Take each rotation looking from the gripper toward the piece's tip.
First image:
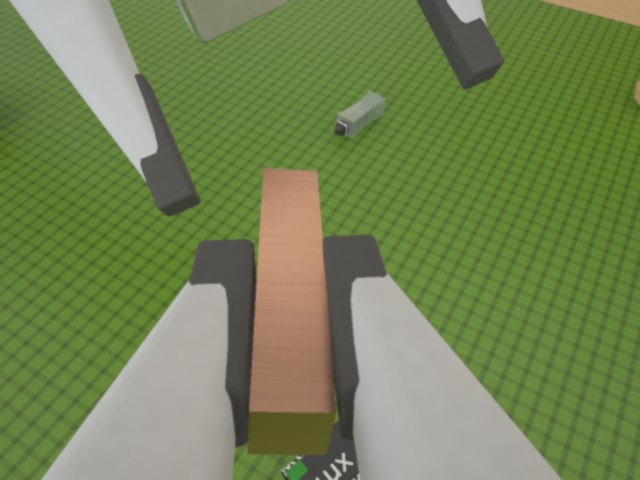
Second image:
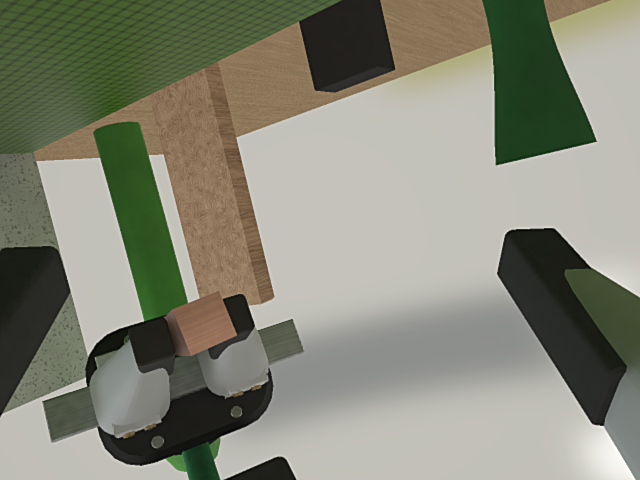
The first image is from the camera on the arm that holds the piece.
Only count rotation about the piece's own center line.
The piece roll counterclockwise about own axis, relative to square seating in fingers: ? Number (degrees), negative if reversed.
-6
